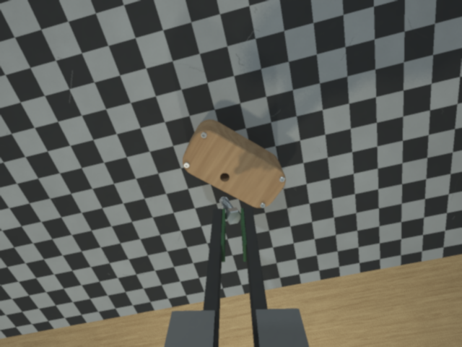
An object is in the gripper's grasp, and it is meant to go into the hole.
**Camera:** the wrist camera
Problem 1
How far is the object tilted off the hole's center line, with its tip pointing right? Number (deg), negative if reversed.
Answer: -19

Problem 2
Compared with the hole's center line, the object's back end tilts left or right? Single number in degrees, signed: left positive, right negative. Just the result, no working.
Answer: -19

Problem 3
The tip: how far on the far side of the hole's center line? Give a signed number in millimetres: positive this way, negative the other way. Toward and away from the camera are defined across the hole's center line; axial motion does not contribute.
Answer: 6

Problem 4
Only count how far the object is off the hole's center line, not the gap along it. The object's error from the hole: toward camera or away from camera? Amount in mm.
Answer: Away from camera, 6 mm.

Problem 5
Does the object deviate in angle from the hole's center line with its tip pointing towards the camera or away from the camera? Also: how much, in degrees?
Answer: Towards, 1 degree

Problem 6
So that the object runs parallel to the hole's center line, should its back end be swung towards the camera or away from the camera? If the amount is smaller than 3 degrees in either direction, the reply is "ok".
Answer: ok

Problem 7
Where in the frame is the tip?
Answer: (223, 200)

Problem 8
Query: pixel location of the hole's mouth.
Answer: (224, 177)

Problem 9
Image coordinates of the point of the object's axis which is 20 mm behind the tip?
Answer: (233, 216)

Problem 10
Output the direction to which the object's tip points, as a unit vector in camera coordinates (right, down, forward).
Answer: [-0.33, -0.41, 0.85]

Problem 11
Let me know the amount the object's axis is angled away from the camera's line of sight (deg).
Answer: 35 degrees

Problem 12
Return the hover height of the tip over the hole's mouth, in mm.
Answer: 24 mm

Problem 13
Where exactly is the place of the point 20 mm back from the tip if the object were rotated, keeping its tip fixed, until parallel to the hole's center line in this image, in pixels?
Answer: (222, 216)

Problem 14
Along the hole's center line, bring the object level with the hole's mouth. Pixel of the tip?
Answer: (224, 184)
